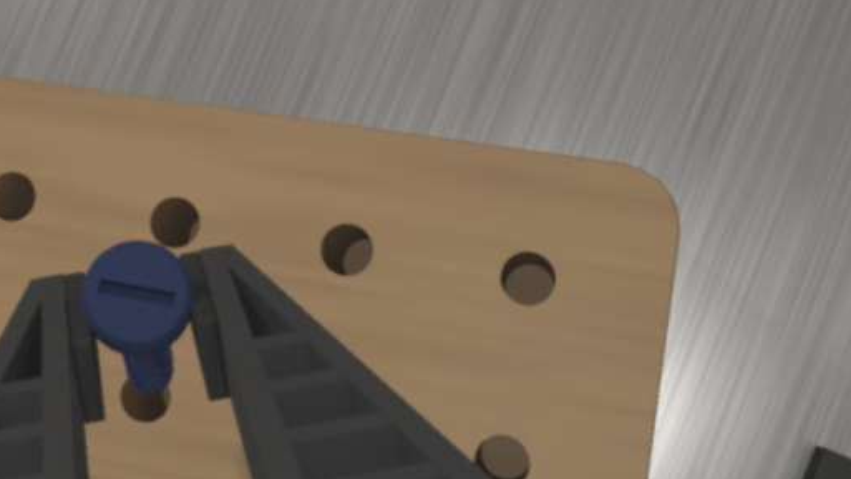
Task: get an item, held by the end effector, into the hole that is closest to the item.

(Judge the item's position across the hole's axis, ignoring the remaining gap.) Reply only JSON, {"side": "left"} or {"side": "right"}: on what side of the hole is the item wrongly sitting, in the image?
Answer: {"side": "right"}
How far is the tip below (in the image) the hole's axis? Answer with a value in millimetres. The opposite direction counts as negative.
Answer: -3.3
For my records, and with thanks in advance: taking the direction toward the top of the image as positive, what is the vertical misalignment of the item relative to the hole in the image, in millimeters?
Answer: +3.3 mm
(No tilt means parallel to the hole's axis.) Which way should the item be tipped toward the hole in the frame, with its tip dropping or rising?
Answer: rising
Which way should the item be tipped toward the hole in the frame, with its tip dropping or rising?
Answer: rising
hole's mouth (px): (145, 396)
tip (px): (150, 370)
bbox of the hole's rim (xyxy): [120, 370, 170, 422]
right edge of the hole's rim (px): (170, 396)
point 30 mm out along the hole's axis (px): (85, 399)
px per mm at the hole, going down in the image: 7.6
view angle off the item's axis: 11°
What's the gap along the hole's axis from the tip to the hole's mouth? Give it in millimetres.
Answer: Can't tell exactly from nearly end-on: about 6 to 30 mm. A side view would settle it.
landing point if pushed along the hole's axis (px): (172, 371)
